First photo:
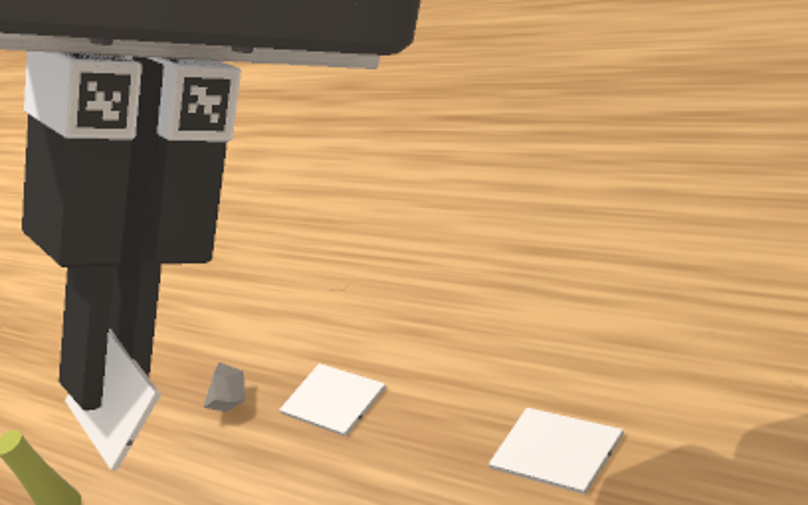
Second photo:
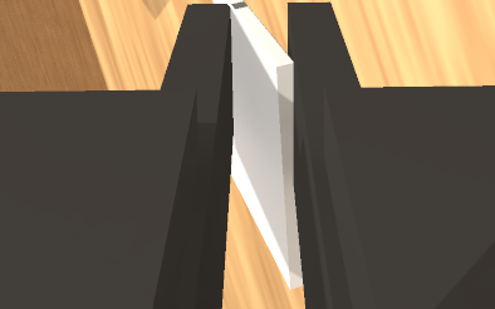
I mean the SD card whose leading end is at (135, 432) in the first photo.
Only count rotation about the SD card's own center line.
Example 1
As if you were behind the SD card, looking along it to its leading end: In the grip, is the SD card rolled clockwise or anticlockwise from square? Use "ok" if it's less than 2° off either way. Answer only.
Anticlockwise
